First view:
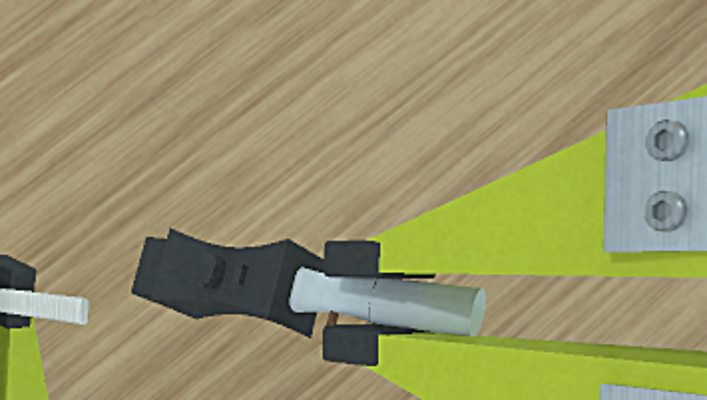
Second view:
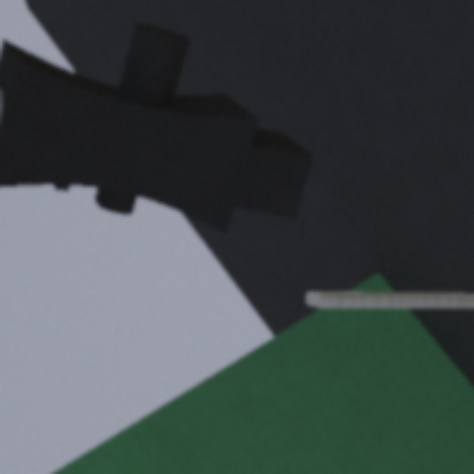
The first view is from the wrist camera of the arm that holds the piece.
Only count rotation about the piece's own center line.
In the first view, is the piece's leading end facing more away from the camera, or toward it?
Away
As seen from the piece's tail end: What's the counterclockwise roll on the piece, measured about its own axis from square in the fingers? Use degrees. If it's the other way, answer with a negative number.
-16
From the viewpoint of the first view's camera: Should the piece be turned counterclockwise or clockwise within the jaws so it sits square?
Counterclockwise
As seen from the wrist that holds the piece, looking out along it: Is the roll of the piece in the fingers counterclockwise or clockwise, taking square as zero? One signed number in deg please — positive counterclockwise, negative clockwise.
-16
